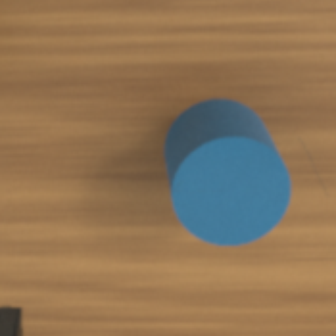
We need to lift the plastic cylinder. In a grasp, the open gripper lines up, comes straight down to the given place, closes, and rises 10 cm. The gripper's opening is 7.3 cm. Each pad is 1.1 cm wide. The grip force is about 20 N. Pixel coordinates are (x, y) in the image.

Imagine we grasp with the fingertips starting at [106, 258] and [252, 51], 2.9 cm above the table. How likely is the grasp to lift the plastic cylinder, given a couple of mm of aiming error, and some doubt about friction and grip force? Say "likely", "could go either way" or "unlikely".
unlikely
